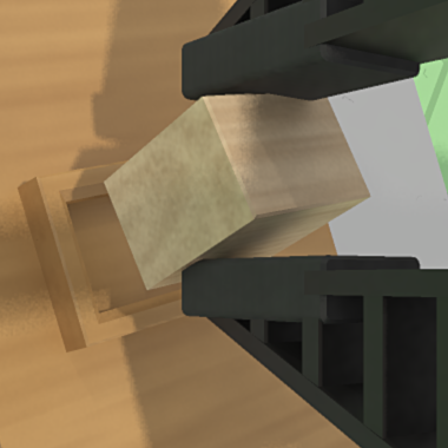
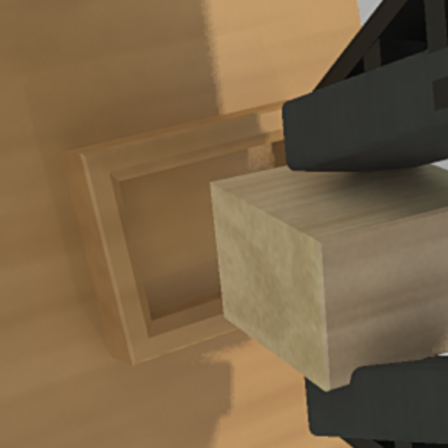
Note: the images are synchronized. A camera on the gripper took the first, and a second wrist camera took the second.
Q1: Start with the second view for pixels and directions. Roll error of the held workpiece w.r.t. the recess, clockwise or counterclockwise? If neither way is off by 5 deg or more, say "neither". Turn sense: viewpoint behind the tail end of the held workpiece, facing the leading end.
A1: neither
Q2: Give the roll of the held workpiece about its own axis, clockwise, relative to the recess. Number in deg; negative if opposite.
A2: 1
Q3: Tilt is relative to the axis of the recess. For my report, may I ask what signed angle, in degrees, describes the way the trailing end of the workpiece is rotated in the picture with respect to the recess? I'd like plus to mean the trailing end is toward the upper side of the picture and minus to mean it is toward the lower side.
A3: -11°
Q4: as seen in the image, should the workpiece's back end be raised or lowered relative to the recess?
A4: it should be raised.
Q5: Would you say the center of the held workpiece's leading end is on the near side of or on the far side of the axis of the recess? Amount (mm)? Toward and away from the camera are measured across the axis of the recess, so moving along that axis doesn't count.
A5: far side, 2.9 mm
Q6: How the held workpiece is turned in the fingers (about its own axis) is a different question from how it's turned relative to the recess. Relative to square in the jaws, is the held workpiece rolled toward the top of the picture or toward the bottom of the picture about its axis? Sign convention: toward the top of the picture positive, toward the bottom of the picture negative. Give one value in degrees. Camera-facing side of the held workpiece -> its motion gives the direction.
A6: -11
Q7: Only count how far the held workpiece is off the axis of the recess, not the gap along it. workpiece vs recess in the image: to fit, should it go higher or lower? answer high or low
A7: low
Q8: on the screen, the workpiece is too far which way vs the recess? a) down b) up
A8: b
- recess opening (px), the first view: (151, 239)
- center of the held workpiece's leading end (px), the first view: (185, 225)
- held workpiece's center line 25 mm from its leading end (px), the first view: (292, 148)
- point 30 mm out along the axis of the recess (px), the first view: (267, 194)
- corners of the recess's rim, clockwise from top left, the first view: (70, 199), (194, 174), (224, 276), (104, 311)
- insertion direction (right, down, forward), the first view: [-0.61, 0.18, 0.77]
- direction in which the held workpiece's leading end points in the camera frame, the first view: [-0.61, 0.36, 0.71]
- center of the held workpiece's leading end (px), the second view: (302, 229)
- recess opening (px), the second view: (226, 228)
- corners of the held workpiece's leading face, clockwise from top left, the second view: (208, 181), (380, 144), (385, 271), (222, 316)
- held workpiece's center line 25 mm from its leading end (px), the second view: (417, 291)
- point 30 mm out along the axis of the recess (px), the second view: (356, 247)
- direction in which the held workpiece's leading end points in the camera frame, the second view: [-0.53, -0.37, 0.76]
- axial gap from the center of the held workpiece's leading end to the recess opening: 14.0 mm
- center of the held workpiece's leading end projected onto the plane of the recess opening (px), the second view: (246, 221)
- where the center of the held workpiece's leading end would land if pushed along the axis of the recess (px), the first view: (136, 244)
